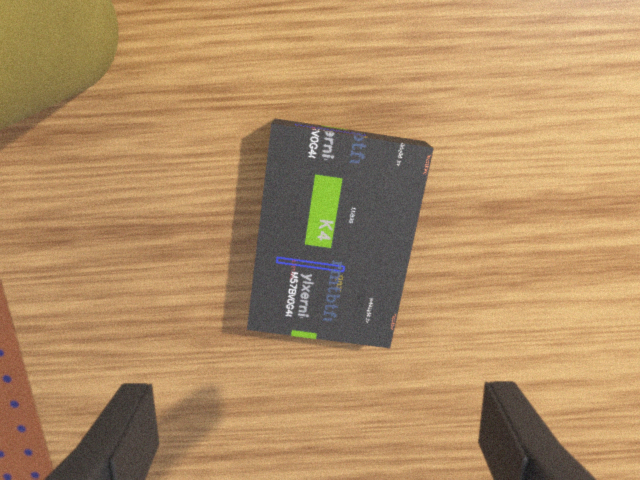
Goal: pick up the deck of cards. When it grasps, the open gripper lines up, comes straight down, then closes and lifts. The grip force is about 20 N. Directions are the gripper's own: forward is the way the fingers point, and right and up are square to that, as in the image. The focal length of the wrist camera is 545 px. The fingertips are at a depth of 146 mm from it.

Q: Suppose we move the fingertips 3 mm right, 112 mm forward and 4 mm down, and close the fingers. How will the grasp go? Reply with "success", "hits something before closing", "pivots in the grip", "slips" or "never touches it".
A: success

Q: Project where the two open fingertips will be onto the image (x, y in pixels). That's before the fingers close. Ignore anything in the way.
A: [230, 269] and [417, 269]

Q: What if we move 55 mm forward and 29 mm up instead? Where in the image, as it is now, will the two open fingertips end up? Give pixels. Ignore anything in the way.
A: [192, 243] and [443, 242]

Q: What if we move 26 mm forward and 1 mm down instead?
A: [179, 364] and [457, 363]

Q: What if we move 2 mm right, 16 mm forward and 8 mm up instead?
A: [174, 355] and [473, 353]

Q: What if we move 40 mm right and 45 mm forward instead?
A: [307, 332] and [559, 331]
